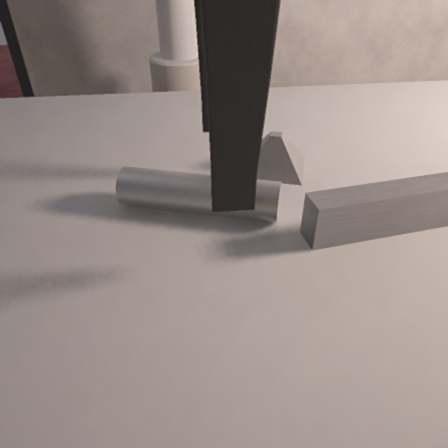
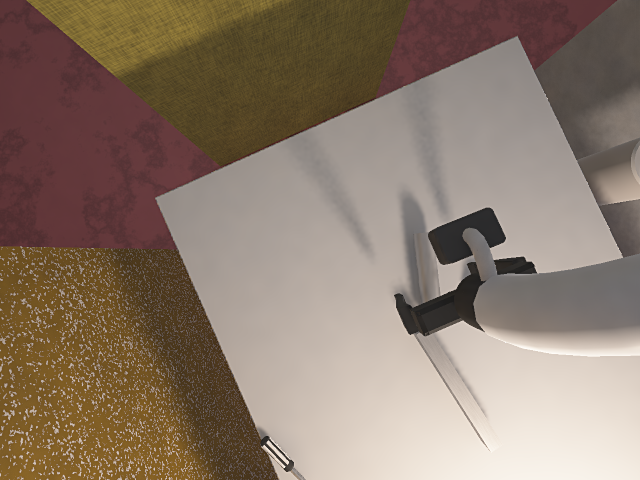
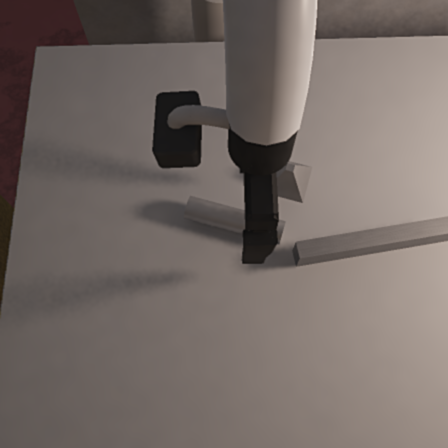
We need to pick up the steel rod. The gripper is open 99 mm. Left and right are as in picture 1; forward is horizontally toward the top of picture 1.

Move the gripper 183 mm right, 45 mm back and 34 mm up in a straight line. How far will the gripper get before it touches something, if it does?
All the way
